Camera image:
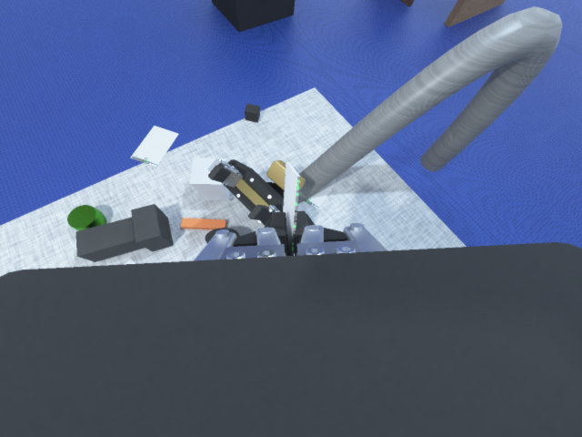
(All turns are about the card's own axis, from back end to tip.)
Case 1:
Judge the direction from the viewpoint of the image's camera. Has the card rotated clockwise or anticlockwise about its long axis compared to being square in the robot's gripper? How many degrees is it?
clockwise, 7 degrees
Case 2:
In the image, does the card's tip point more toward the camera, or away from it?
away
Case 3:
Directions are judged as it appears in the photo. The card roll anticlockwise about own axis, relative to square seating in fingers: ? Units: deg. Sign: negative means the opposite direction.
-7
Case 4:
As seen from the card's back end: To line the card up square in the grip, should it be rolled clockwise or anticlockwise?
anticlockwise
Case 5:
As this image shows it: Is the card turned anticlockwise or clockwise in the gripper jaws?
clockwise
